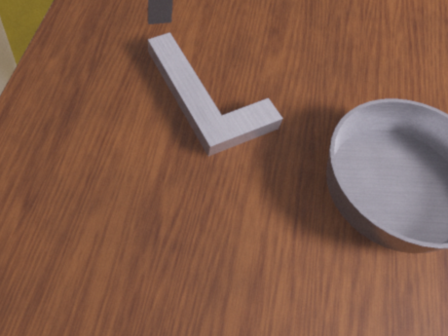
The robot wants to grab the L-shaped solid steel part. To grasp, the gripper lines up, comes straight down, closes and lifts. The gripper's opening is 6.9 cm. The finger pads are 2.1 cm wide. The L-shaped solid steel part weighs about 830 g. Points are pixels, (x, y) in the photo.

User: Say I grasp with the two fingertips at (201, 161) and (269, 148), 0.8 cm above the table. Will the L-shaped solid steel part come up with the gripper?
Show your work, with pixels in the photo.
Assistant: Way in: clear.
The fingers overlap it by 1.2 cm from their tips.
They only catch its edge, so the first finger pushes it aside.
Answer: No.
